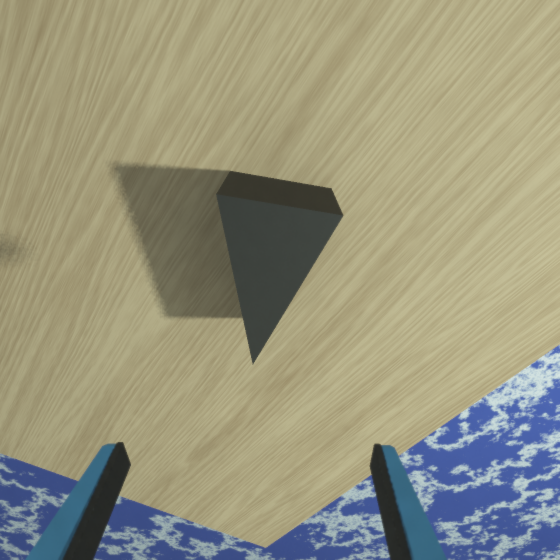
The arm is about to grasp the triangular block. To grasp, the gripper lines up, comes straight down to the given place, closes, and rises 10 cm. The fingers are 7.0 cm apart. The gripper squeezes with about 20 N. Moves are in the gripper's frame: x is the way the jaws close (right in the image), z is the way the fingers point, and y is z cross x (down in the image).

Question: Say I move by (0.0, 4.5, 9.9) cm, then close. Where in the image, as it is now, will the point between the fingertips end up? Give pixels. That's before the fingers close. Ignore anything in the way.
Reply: (267, 346)

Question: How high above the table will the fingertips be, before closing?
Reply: 2.8 cm

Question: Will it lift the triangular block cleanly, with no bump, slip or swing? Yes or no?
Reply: Yes
